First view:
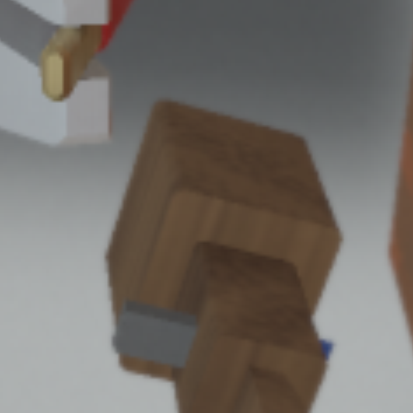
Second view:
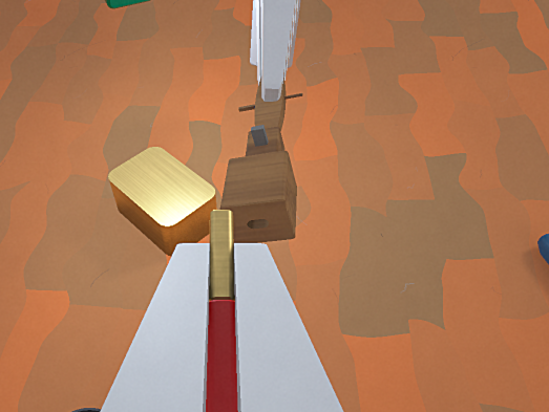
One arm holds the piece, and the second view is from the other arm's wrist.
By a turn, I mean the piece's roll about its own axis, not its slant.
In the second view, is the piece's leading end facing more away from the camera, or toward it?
Toward
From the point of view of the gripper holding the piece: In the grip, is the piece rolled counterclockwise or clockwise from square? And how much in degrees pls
Clockwise, 18 degrees
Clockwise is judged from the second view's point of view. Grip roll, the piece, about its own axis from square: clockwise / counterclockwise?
Counterclockwise
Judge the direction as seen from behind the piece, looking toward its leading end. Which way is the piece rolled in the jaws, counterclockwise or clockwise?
Clockwise
